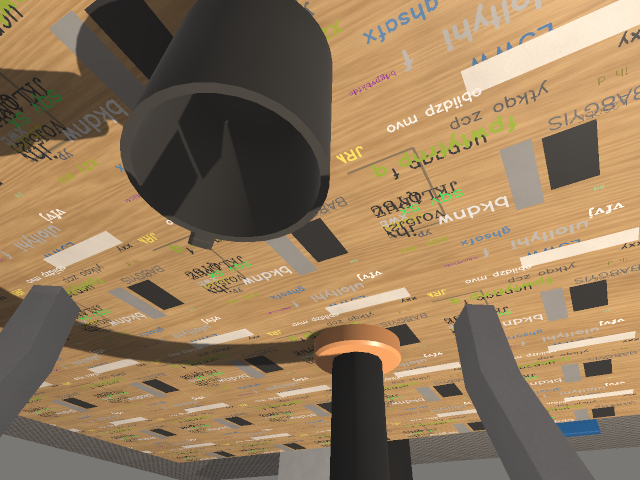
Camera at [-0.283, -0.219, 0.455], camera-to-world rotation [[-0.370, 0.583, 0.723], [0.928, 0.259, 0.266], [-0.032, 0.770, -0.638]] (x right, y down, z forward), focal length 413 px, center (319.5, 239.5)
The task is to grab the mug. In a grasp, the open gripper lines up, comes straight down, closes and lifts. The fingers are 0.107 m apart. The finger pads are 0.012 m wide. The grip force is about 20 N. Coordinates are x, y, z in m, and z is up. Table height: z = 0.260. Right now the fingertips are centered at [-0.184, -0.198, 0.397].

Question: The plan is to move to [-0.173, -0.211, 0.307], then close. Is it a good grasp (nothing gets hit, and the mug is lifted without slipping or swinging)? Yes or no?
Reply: Yes
